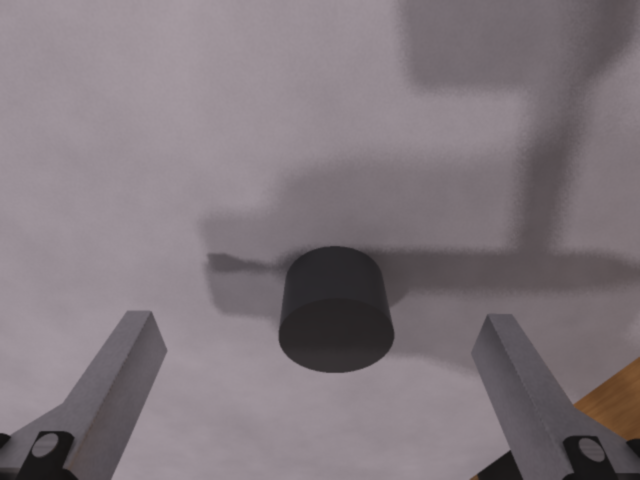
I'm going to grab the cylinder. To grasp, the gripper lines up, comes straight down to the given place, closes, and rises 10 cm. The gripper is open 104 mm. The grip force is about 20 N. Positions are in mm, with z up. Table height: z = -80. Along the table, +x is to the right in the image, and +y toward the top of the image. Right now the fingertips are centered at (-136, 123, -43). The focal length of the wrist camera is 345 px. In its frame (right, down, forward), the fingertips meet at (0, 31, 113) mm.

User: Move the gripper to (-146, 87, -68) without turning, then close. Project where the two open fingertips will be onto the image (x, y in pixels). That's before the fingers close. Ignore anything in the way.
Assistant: (182, 338) and (414, 340)

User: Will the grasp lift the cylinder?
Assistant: No.
